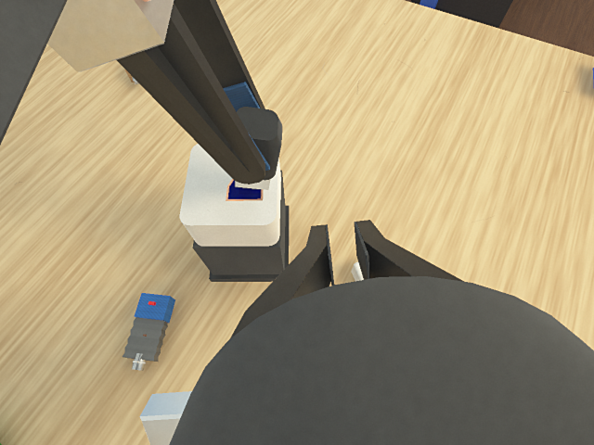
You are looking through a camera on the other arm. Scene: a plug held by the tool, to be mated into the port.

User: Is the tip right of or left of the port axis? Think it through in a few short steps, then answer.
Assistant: Tip at (253, 177), port at (245, 188)
Gap along the axis ≈ 9.5 mm
Pushed straight in, it lands at (255, 188)
Its miss has a component of 10.1 px right
Scale that way ≈ 2.04 px/mm
Offset = 10.1 / 2.04 = 5.0 mm
Answer: Right
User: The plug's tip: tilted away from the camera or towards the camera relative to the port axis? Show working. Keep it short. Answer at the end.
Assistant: Tip at (253, 177)
30 mm back along its center line: (255, 142)
If it were straight, that would be at (243, 133)
The difference has a component of 9.8 px towards the camera
At about 2.0 px/mm, that's 9.8 / 2.0 = 4.9 mm
Its top leans asin(4.9 / 30) = 9° that way, so its tip points away from the camera
Answer: Away
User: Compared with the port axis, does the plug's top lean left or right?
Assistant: Right
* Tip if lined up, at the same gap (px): (242, 177)
